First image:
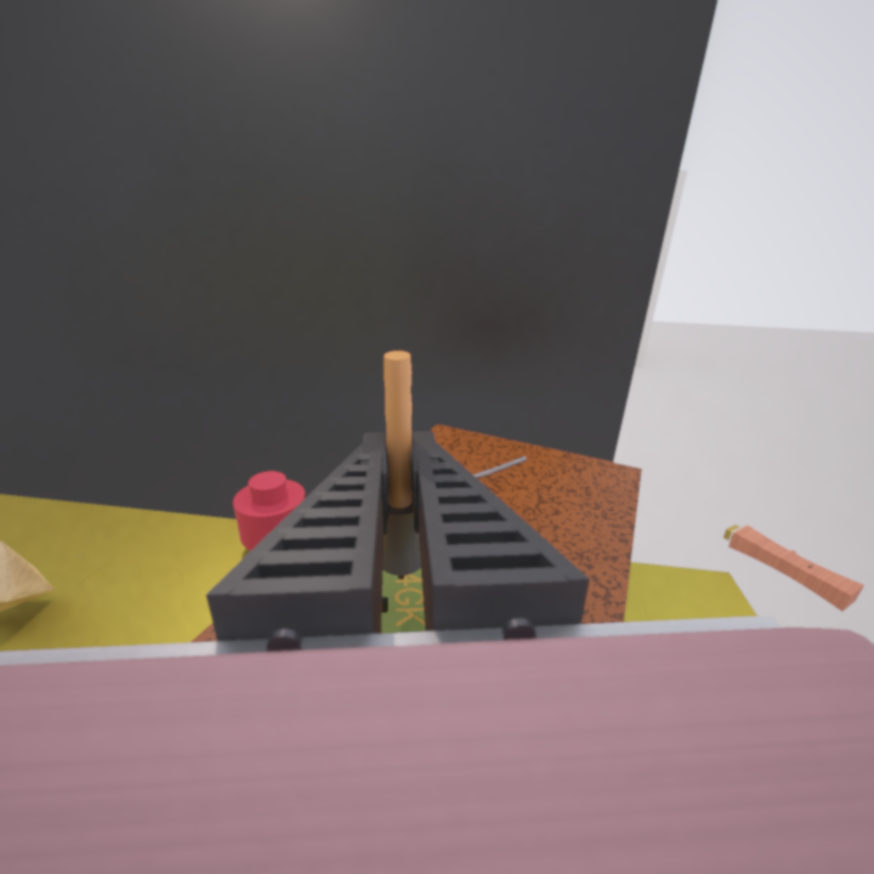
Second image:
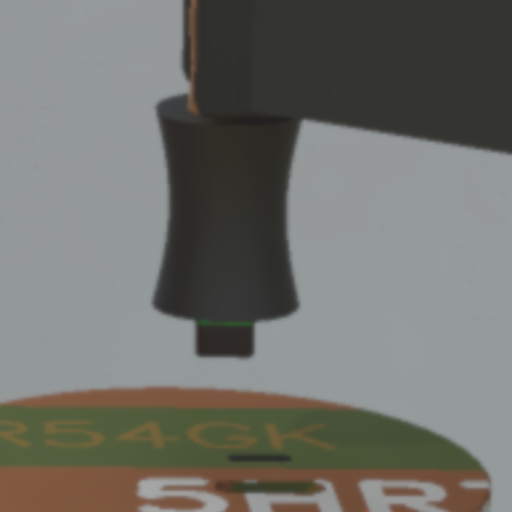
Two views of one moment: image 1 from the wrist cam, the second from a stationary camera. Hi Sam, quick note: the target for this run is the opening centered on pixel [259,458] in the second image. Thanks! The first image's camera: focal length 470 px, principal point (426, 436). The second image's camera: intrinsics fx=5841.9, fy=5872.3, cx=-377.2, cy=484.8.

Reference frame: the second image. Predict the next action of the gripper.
Roll the held part 7° counterclockwise, as seen from its tail end. Shift the held part 4.4 mm right and 5.5 mm towards the camera. Then guide it straight in.

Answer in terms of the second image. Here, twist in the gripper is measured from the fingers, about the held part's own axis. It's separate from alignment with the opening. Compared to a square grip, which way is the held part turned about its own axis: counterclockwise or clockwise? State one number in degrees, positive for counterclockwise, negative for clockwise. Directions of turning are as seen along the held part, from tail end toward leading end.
-7
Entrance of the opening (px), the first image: (384, 604)
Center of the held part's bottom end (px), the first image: (402, 572)
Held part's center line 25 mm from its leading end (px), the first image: (400, 509)
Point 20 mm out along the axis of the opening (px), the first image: (383, 557)
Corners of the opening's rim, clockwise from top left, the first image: (380, 596), (388, 596), (388, 612), (379, 613)
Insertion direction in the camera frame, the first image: [-0.03, 0.90, 0.43]
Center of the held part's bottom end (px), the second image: (224, 354)
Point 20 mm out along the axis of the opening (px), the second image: (267, 286)
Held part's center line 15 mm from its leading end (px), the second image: (227, 226)
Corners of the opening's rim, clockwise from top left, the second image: (226, 454), (290, 454), (293, 462), (228, 461)
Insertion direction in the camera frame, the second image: [-0.01, 0.96, 0.30]
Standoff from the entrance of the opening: 10.3 mm
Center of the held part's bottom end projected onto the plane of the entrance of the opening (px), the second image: (220, 442)
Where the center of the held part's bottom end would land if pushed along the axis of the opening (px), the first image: (401, 595)

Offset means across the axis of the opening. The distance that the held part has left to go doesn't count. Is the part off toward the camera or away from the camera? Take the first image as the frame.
away from the camera

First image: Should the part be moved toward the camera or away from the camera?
toward the camera

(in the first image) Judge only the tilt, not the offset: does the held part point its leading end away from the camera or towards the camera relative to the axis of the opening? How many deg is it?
1° towards

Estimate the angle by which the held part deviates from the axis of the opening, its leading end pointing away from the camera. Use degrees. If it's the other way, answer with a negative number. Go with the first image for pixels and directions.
-1
